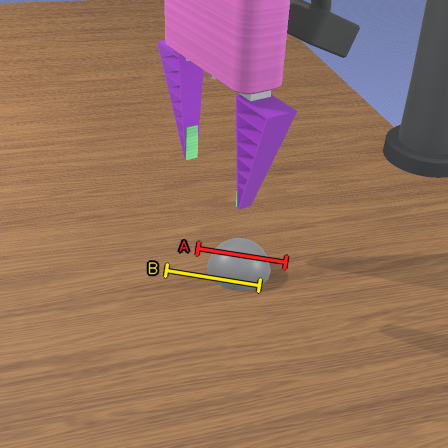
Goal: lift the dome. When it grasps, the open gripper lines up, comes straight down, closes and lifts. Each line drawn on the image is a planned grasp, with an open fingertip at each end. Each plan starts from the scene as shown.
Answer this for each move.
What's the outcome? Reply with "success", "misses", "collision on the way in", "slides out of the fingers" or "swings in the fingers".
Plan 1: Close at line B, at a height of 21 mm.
misses
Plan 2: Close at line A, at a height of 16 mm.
slides out of the fingers
